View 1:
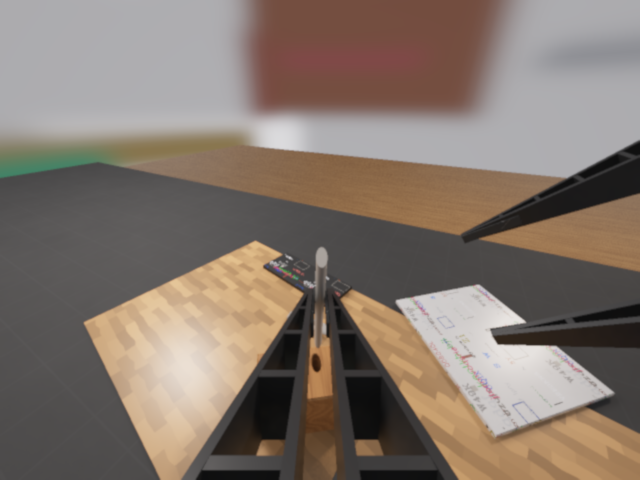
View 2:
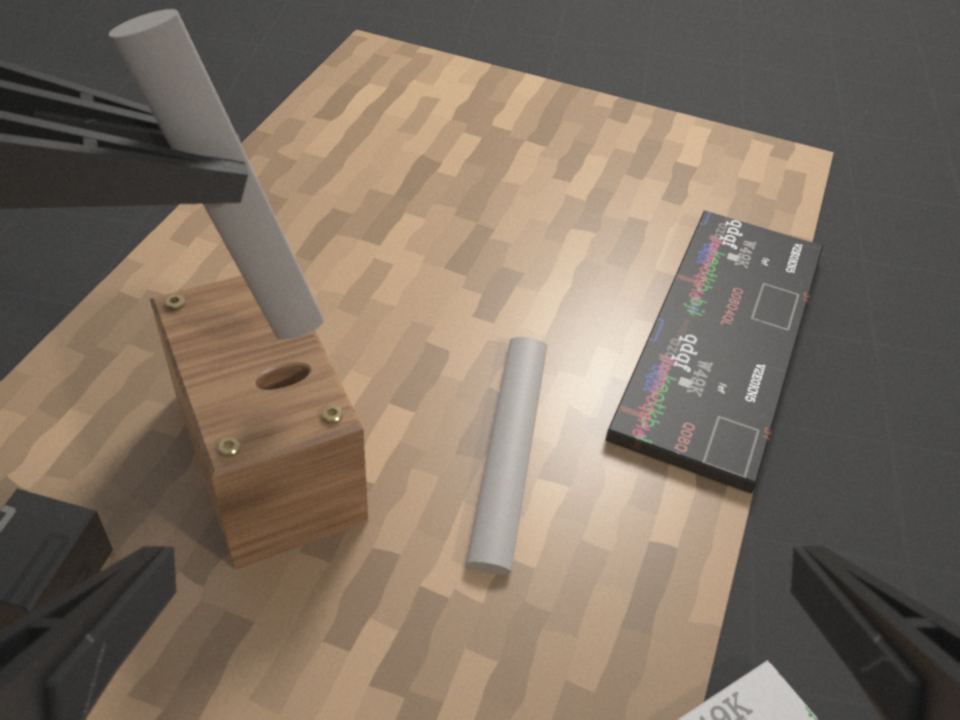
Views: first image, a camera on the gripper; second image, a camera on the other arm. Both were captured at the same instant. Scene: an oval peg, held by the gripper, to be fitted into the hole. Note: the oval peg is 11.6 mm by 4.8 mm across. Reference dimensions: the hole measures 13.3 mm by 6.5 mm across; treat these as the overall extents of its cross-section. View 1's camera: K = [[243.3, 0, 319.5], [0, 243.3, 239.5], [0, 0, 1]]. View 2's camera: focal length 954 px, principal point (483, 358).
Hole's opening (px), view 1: (316, 362)
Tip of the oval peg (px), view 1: (318, 339)
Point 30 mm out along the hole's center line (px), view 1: (316, 331)
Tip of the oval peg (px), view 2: (300, 328)
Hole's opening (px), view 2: (282, 376)
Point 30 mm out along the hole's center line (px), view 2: (269, 283)
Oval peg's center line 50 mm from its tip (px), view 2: (214, 160)
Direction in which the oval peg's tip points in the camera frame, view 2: [0.17, 0.60, 0.78]
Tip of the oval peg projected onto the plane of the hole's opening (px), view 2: (305, 375)
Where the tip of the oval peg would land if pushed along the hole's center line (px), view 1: (318, 355)
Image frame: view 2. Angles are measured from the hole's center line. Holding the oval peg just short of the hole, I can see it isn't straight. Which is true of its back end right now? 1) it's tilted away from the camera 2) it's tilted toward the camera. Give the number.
2
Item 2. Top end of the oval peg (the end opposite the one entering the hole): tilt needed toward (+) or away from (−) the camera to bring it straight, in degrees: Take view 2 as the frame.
-2.4°
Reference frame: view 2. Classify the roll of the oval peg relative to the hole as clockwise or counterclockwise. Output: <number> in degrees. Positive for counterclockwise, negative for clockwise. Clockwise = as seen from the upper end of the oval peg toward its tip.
-7.9
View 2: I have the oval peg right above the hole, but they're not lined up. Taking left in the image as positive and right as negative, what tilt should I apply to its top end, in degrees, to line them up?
-14.0°
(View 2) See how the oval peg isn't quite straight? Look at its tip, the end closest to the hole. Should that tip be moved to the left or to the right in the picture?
Left
